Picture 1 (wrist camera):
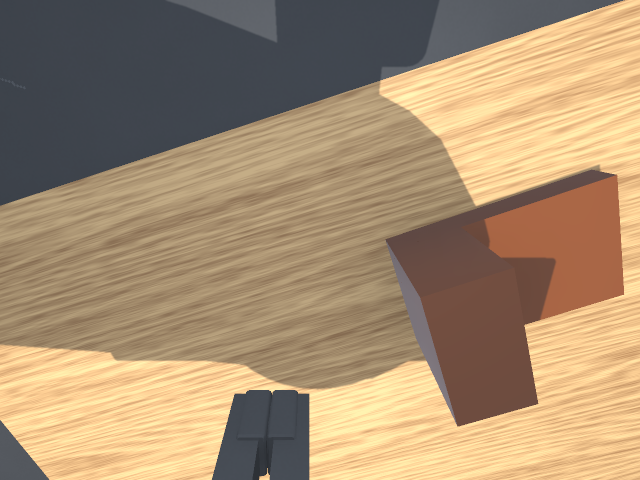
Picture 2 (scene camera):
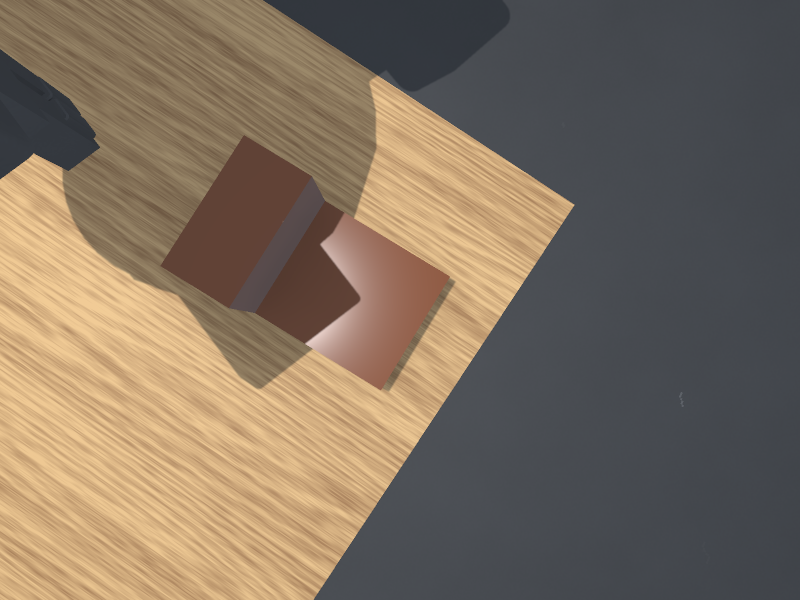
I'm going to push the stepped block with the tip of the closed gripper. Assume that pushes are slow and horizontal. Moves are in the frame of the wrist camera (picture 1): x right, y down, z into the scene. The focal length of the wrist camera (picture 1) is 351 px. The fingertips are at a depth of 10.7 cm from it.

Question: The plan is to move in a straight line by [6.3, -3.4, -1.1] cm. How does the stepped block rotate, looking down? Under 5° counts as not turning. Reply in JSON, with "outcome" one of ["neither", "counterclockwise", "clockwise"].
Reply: {"outcome": "clockwise"}

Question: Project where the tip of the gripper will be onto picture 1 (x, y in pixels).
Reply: [496, 300]
